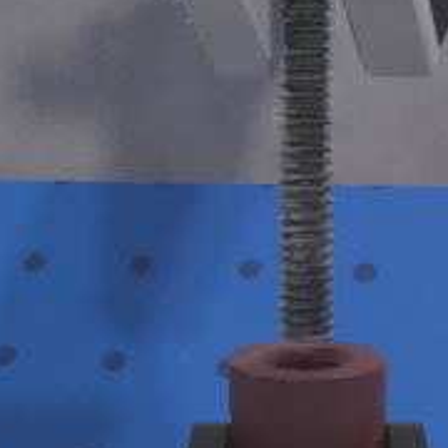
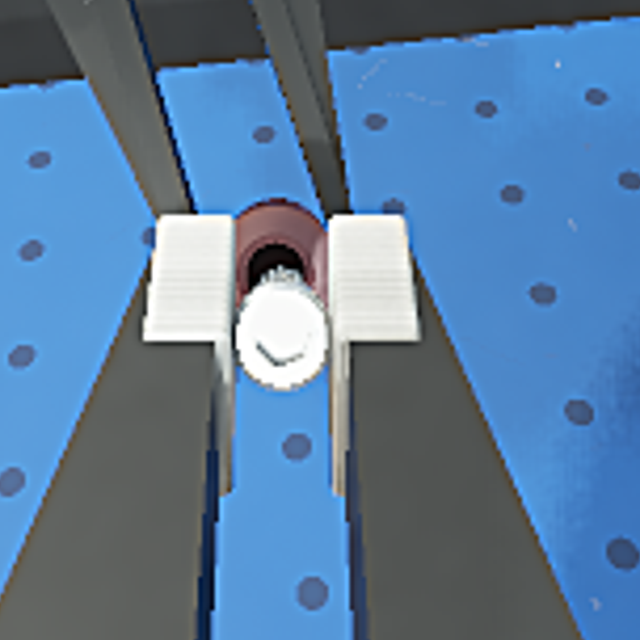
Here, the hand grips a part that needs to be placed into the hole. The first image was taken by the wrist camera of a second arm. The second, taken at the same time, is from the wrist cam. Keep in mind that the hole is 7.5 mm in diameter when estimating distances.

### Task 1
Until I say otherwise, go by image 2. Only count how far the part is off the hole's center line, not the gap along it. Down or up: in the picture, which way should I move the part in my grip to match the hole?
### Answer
up

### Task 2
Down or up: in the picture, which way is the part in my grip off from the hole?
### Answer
down

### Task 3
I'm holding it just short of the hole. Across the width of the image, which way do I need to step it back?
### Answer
To the left.

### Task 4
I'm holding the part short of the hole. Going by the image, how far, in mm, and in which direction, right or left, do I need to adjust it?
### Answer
0.8 mm, left
